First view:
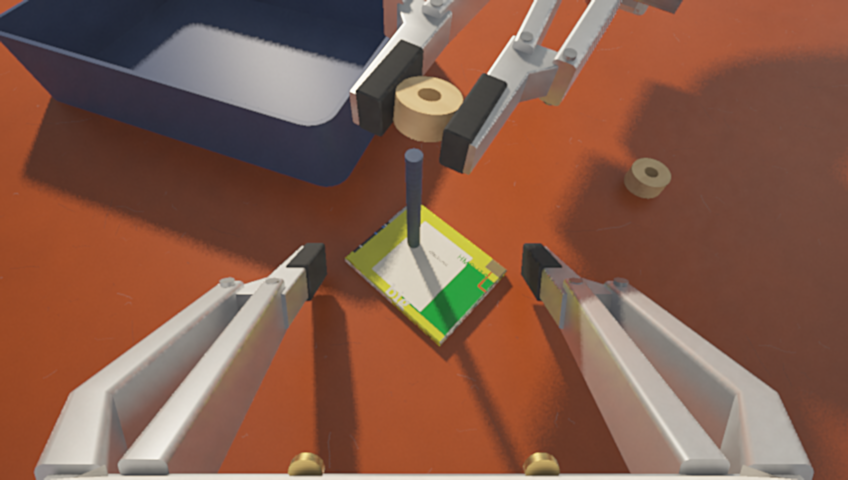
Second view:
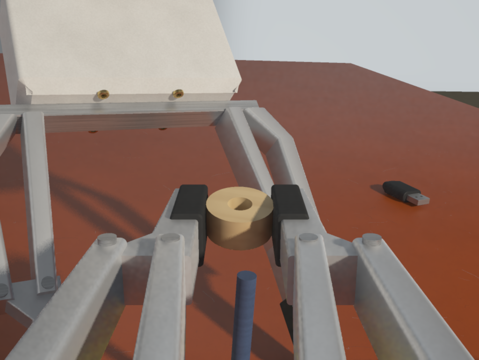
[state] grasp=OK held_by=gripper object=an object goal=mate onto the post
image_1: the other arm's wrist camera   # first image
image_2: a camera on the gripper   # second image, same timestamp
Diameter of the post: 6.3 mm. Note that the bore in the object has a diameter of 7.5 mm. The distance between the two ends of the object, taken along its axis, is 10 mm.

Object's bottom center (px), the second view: (239, 231)
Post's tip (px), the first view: (414, 155)
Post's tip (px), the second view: (246, 275)
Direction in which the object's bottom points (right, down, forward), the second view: [-0.03, 0.87, 0.49]
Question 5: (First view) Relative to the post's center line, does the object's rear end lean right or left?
Right
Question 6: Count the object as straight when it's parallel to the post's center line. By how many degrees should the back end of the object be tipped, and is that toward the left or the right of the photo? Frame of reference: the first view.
6.3°, toward the left.
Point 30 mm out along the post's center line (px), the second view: (253, 187)
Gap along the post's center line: 15.7 mm
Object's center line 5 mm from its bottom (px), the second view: (239, 217)
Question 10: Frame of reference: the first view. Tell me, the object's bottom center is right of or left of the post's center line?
Right
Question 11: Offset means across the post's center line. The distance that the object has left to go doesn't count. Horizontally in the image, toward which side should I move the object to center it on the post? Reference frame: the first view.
The left.
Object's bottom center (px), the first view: (425, 122)
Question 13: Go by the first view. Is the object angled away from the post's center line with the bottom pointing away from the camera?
No
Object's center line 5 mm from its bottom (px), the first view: (427, 109)
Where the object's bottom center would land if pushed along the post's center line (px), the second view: (236, 276)
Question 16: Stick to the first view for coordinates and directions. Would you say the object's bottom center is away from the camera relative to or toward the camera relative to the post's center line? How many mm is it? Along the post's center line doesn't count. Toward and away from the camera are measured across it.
Toward, 0.7 mm
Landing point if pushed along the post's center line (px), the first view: (424, 156)
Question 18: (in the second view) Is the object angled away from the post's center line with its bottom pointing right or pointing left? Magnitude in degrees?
Right, 1.7°
